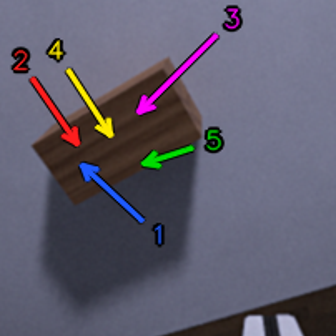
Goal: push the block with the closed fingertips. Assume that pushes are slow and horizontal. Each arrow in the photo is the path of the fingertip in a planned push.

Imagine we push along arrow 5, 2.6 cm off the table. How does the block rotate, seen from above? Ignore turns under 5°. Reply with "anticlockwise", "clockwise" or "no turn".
no turn
